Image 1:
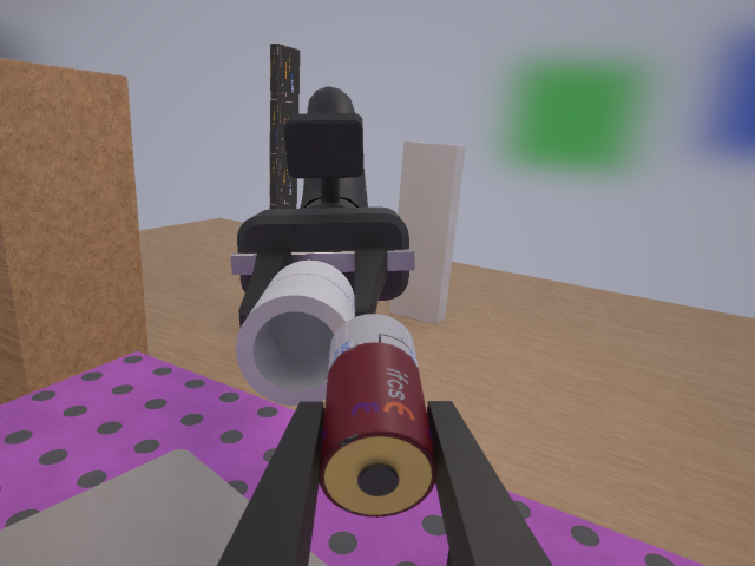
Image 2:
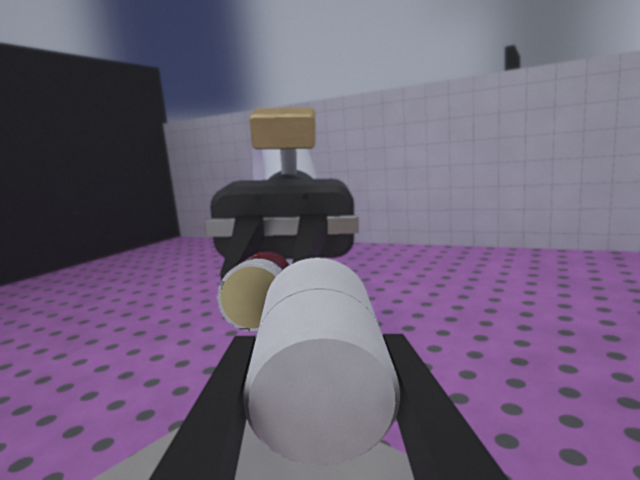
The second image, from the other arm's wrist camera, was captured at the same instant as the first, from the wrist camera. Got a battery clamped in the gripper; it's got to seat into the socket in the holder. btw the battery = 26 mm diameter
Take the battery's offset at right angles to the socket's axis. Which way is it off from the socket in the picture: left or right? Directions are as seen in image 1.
Right

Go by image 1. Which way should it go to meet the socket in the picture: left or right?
Left

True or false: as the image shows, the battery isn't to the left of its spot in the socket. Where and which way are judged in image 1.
True

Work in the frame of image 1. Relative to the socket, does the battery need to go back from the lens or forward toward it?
Back from the lens, 5 mm.

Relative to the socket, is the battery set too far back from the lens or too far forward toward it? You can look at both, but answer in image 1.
Too far forward toward the lens, 5 mm.

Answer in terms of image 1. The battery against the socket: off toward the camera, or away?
toward the camera

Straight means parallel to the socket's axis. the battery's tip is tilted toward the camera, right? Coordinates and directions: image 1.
yes
